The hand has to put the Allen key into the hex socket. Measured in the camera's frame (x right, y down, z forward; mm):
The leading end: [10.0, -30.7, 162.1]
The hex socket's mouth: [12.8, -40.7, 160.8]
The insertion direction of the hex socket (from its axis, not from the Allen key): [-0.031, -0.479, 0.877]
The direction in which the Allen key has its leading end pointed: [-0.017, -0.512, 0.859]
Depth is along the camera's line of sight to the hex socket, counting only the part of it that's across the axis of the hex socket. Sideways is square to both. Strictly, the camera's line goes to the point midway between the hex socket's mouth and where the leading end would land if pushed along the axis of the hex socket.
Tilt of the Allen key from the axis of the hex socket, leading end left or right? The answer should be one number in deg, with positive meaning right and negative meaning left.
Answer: +1
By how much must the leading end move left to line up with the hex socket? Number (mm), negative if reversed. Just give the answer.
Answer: -5.9
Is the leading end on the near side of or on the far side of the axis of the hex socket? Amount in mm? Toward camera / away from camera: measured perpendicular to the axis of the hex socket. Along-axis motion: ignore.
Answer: 7.9 mm to the far side
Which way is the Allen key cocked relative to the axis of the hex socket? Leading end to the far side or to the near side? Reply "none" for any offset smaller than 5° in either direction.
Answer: none
